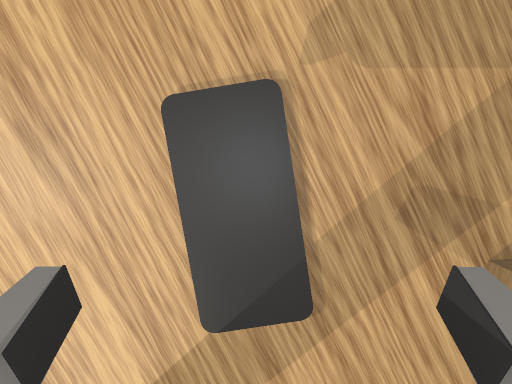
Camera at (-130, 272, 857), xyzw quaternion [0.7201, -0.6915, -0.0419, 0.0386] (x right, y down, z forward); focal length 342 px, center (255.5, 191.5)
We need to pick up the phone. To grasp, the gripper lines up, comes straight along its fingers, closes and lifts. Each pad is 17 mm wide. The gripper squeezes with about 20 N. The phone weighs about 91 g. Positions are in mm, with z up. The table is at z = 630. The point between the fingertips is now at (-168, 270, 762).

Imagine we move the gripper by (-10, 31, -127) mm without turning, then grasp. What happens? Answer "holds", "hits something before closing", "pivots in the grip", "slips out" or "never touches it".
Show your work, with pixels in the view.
Open fingertips: (131, 224) and (291, 224)
Their height above the table: 5 mm
Way in: a finger hits the phone at (293, 242).
Answer: hits something before closing

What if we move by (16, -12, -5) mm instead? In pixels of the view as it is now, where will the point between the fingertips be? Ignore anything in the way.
(302, 230)

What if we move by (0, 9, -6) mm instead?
(227, 277)

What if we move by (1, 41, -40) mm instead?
(157, 242)

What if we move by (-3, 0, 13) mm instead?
(257, 318)

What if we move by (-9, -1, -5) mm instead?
(259, 309)

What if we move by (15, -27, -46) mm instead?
(324, 211)

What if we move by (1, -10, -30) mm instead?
(285, 254)
